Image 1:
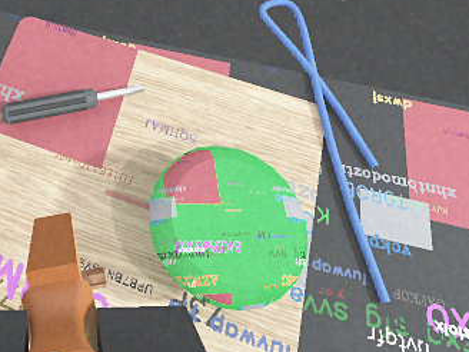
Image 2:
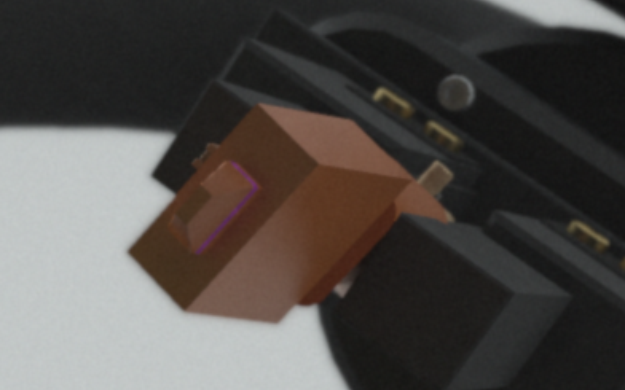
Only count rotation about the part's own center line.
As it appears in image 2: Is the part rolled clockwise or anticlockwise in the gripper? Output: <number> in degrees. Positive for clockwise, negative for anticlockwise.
9
